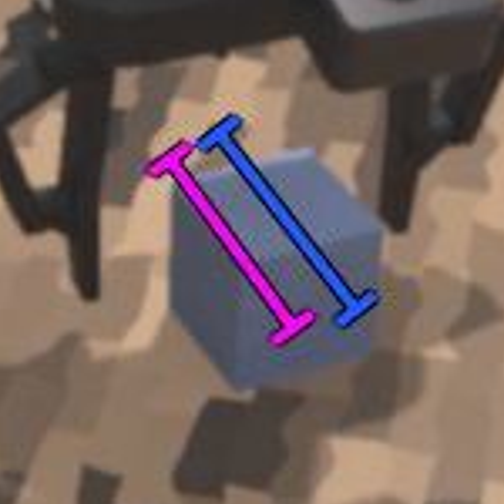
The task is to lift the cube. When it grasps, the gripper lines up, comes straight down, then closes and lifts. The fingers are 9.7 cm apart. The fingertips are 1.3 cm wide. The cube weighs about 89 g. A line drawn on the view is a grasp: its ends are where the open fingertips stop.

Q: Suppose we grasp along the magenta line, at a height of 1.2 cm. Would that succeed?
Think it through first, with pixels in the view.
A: Open fingertips: [169, 159] and [293, 327]
Way in: a finger hits the cube at [280, 239].
Answer: No.
